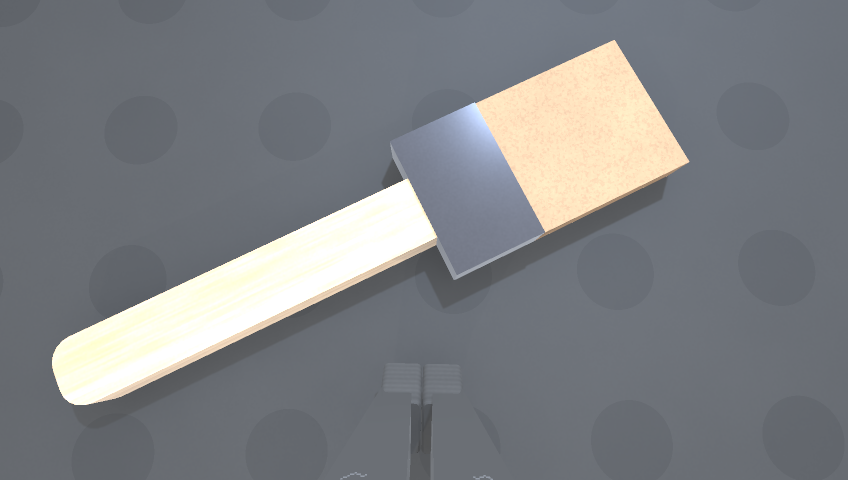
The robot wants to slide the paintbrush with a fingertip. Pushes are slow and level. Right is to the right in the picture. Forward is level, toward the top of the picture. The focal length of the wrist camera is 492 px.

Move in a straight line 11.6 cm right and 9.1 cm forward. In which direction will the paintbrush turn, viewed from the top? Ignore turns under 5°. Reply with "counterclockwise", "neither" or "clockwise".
neither
